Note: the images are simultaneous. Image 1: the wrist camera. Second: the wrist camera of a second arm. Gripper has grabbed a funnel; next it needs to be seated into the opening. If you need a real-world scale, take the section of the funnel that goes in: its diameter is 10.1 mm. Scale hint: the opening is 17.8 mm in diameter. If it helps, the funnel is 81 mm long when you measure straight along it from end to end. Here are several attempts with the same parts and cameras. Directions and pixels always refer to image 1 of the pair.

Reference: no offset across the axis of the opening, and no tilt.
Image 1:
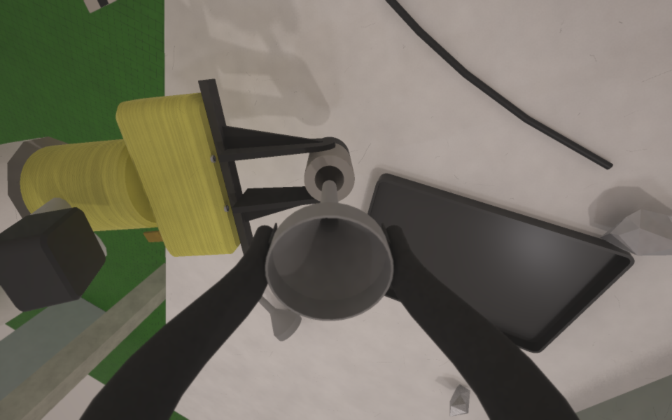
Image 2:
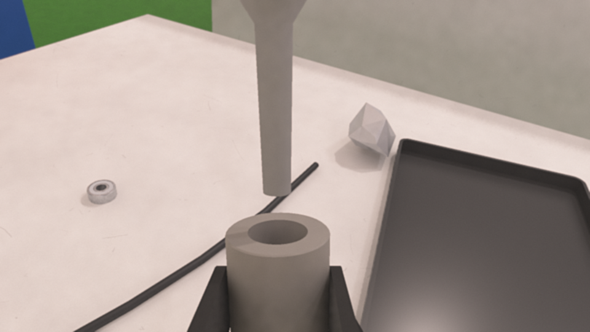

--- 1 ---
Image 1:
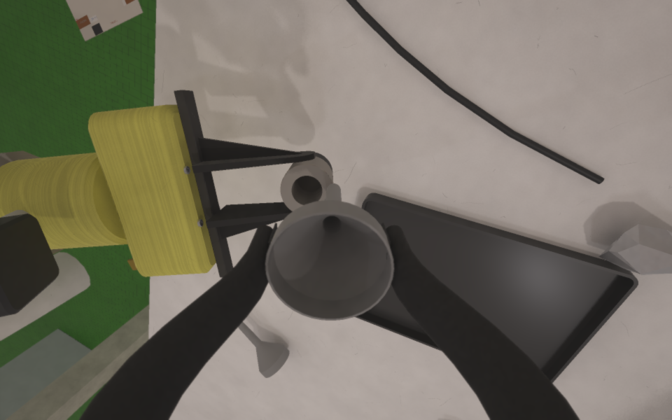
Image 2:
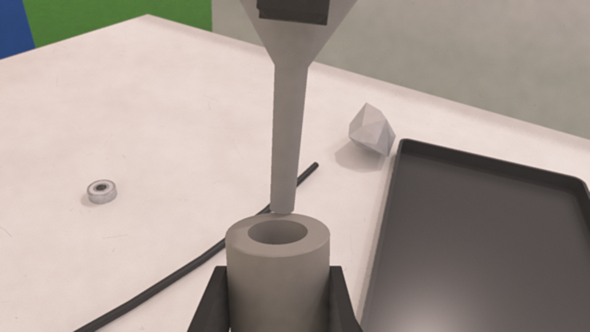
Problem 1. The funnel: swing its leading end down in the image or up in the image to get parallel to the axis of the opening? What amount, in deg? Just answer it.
Down, 4.7 degrees
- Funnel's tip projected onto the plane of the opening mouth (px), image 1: x=333, y=189
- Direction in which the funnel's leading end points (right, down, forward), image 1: [0.03, -0.40, 0.91]
